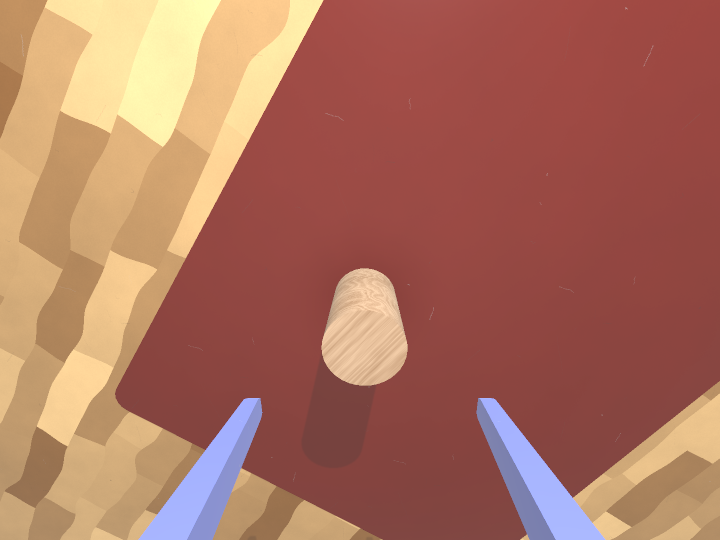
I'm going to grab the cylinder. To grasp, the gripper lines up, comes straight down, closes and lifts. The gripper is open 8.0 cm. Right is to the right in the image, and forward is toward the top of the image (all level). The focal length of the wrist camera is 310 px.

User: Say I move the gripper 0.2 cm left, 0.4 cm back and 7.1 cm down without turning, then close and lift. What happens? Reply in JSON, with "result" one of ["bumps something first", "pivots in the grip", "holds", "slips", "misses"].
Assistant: {"result": "holds"}

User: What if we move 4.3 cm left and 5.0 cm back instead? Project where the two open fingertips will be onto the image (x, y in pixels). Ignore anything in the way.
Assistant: (171, 500) and (359, 501)

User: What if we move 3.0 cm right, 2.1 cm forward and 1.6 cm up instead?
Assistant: (335, 388) and (606, 388)

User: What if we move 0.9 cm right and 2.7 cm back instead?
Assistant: (290, 460) and (492, 461)

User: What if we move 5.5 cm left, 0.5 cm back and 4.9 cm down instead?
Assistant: (189, 345) and (339, 344)
